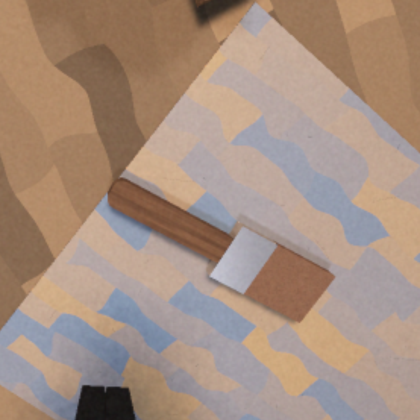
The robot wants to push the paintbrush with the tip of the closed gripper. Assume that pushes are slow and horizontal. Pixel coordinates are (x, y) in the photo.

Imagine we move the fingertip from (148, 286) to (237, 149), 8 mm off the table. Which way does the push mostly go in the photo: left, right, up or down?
up

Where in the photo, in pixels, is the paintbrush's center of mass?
(229, 251)

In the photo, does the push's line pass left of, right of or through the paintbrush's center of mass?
Left of it

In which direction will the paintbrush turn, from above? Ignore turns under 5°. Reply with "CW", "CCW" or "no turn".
CW
